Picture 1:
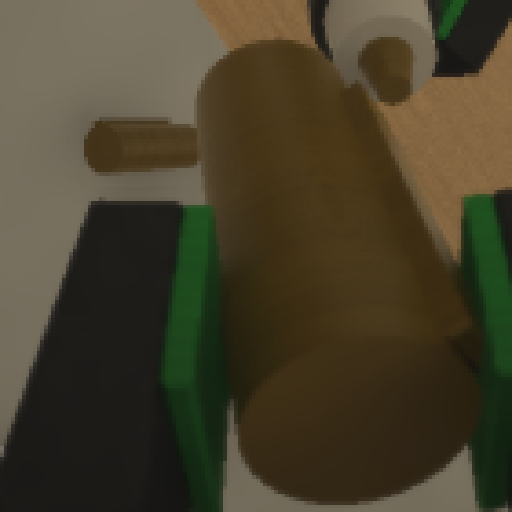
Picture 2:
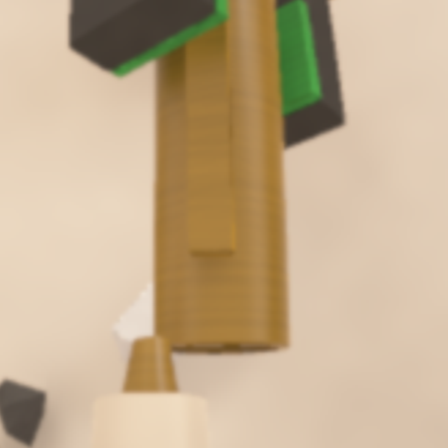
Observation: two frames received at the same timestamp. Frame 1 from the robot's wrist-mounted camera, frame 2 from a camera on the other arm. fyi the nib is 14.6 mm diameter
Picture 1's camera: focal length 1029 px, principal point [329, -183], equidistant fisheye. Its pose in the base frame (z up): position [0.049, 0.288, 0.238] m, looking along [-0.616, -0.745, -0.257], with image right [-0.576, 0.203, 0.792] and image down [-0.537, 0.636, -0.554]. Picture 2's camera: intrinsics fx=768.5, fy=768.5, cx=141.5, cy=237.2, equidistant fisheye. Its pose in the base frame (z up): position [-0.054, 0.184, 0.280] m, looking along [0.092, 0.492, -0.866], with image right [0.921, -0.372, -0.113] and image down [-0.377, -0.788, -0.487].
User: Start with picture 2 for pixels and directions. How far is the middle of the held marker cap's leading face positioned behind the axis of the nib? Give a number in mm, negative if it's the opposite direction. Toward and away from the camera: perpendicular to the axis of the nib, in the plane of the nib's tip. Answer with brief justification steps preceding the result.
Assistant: Picture 2: leading end at [221, 350], nib at [150, 340]
Picture 1: leading end at [272, 108], nib at [394, 90]
Let g be the gap along the axis, d the offset away from picture 2's camera, and s the offset to the right in picture 2
s ≈ 9.1 mm
In picture 2 it looks -1.3 mm out along the axis: 0.97 g - 0.23 d + 0.01 s = -1.3
In picture 1 it looks -14.9 mm across the axis (right is positive): -0.89 d - 0.46 s = -14.9
Solving: g = 1.4 mm, d = 12.0 mm
=> +12.0

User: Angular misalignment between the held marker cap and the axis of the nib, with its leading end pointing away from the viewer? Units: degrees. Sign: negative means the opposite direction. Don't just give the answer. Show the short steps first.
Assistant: Leading end at [221, 350]
30 mm back along its center line: [218, 141]
If it were straight, that would be at [215, 152]
The difference has a component of 13.0 px toward the viewer
At about 3.16 px/mm, that's 13.0 / 3.16 = 4.1 mm
Its back end leans asin(4.1 / 30) = 8° that way, so its leading end points away from the viewer
=> +8

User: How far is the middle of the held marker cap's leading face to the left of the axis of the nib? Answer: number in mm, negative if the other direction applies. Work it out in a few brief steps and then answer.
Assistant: Leading end at [221, 350], nib at [150, 340]
Gap along the axis ≈ 1.4 mm
Pushed straight on, it lands at [222, 359]
Its miss has a component of 71.0 px to the right
Scale that way ≈ 7.81 px/mm
Offset = 71.0 / 7.81 = 9.1 mm
=> -9.1

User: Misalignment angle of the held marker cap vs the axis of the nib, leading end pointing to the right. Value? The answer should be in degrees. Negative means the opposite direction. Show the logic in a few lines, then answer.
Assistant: Leading end at [221, 350]
30 mm back along its center line: [218, 141]
If it were straight, that would be at [215, 152]
The difference has a component of 1.7 px to the right
At about 6.78 px/mm, that's 1.7 / 6.78 = 0.3 mm
Its back end leans asin(0.3 / 30) = 1° that way, so its leading end points to the left
=> -1
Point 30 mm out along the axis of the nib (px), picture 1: [433, 247]
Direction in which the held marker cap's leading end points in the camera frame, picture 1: [-0.17, -0.19, 0.97]
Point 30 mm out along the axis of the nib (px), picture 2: [151, 122]
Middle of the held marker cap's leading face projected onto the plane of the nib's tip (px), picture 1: [271, 102]

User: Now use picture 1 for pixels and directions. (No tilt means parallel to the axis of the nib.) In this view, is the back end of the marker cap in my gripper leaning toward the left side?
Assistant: No

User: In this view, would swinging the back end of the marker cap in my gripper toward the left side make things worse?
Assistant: No
